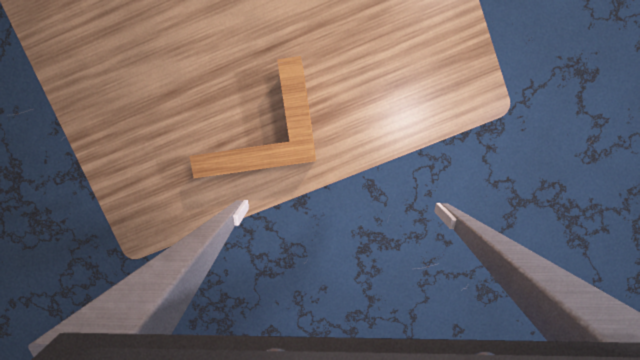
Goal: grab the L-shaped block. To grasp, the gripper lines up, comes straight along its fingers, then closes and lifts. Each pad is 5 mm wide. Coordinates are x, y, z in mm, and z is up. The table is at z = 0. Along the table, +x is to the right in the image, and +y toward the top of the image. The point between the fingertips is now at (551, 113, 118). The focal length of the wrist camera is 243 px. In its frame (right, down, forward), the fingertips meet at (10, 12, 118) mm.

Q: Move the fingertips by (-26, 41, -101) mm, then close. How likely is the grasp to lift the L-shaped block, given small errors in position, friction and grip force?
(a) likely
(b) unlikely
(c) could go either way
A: a

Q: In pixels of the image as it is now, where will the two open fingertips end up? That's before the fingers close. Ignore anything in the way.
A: (252, 135) and (354, 136)

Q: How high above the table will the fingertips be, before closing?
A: 17 mm
